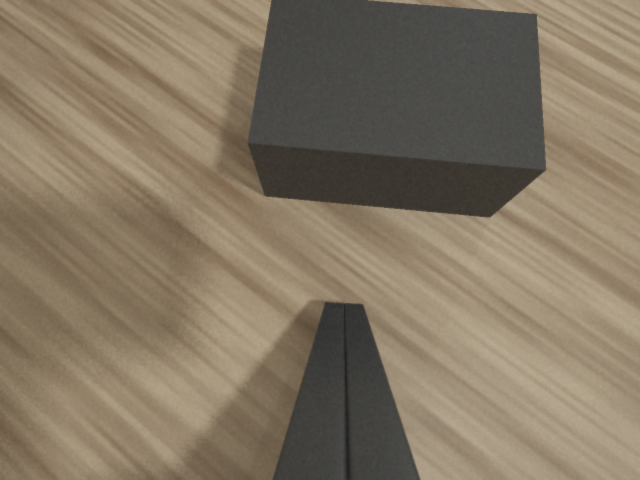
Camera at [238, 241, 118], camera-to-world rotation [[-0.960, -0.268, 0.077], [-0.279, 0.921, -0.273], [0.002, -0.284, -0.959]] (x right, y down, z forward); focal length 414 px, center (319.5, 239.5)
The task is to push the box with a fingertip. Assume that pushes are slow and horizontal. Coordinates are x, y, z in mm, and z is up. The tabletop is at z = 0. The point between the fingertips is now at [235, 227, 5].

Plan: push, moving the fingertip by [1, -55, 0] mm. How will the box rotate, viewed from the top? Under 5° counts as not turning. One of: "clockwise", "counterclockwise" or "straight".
straight

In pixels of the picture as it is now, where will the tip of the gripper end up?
[386, 138]

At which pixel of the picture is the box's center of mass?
[389, 113]

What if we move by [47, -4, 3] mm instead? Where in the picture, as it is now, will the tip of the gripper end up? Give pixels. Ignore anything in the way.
[184, 251]

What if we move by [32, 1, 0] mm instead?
[231, 286]
